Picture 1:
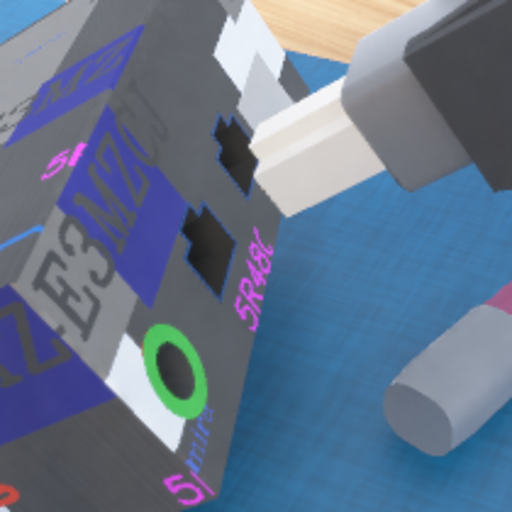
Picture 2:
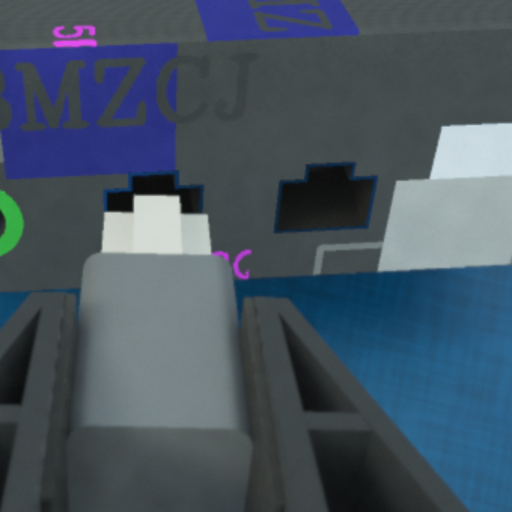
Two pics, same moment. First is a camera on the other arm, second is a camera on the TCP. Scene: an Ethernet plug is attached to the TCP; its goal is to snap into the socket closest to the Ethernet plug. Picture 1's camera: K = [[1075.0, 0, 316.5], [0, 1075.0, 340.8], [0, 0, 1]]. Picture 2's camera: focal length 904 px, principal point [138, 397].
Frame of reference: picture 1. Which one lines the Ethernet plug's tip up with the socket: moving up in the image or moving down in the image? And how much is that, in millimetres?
5.3 mm down
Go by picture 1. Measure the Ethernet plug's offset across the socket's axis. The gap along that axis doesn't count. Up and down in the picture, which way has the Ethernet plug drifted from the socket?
Up
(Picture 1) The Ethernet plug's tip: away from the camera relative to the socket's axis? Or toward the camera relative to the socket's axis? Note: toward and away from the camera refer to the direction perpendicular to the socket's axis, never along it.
Toward
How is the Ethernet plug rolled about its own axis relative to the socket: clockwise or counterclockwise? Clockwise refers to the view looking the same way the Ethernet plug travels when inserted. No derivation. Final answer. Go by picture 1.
Clockwise
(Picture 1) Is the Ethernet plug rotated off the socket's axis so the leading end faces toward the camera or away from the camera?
Away
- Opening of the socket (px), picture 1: [211, 250]
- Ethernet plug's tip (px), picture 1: [279, 170]
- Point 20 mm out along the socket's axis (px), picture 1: [341, 189]
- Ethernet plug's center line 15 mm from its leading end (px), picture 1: [382, 117]
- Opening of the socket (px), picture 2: [153, 213]
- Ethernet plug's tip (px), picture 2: [155, 238]
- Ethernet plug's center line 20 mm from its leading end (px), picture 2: [156, 340]
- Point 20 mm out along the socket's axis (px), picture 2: [168, 306]
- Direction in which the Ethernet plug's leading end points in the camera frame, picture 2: [0.01, -0.64, 0.77]
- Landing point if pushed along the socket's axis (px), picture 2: [144, 170]
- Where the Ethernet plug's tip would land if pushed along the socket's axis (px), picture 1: [180, 219]
